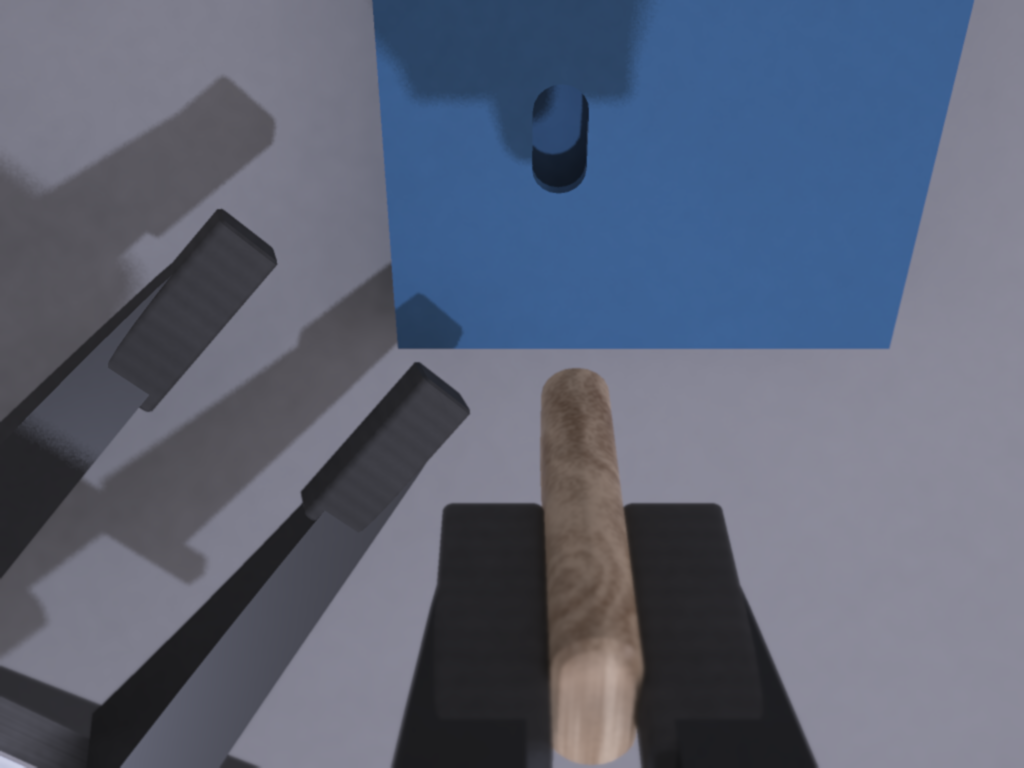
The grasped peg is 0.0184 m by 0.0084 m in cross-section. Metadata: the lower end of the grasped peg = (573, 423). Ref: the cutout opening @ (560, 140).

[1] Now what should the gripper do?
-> Shift the grasped peg 0.0014 m to the right and 0.0124 m toward the viewer. Then guide it straight in.
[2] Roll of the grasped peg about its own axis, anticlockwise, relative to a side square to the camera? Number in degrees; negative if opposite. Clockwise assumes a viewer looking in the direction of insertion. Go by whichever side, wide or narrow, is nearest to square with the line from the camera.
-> -5
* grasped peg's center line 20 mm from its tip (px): (581, 533)
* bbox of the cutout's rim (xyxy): [532, 85, 589, 192]
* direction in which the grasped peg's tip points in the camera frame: [0.00, -0.58, 0.81]
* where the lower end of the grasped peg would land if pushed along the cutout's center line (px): (557, 209)
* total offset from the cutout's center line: 0.0125 m
